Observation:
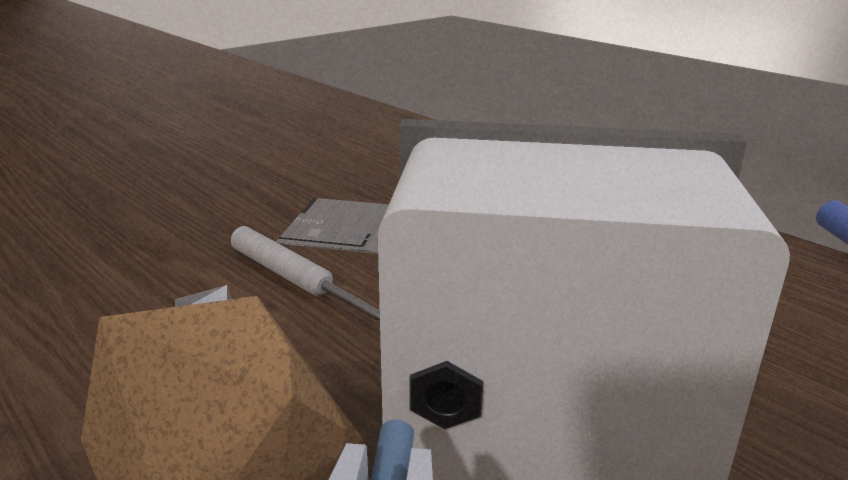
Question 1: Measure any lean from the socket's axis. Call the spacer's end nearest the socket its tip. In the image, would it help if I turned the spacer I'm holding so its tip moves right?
Yes
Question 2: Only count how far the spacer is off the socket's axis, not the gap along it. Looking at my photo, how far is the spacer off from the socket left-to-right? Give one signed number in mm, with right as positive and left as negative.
-8.3 mm
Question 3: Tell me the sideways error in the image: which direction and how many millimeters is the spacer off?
Left, 8.3 mm
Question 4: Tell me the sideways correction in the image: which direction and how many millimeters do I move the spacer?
Right, 8.3 mm
